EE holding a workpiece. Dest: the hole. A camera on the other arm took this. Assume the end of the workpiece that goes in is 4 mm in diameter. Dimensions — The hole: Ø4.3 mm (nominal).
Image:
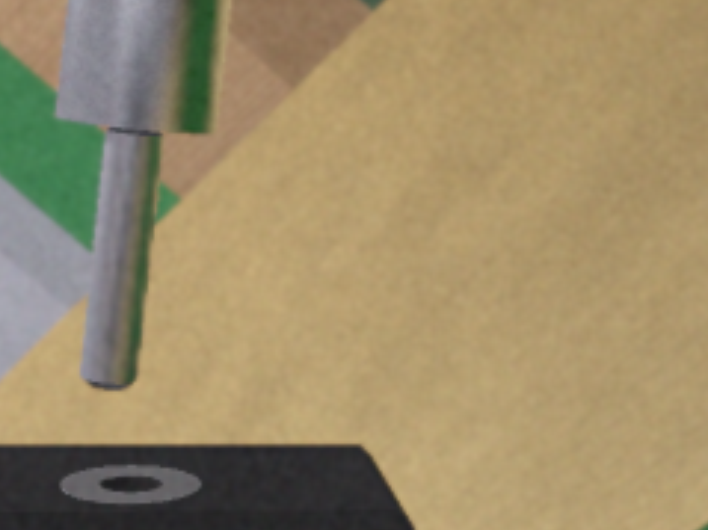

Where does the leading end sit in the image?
[107, 385]
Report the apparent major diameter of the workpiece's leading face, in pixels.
41
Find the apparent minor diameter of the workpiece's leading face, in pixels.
9
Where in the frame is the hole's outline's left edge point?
[98, 484]
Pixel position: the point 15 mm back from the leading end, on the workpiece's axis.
[131, 168]
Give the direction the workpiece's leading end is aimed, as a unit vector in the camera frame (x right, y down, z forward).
[-0.11, 0.99, 0.03]
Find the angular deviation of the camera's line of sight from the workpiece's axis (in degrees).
77
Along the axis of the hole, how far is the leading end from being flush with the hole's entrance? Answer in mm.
6.7 mm
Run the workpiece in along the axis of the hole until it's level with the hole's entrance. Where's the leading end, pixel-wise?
[105, 482]
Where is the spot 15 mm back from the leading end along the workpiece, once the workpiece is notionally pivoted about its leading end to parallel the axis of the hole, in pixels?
[112, 166]
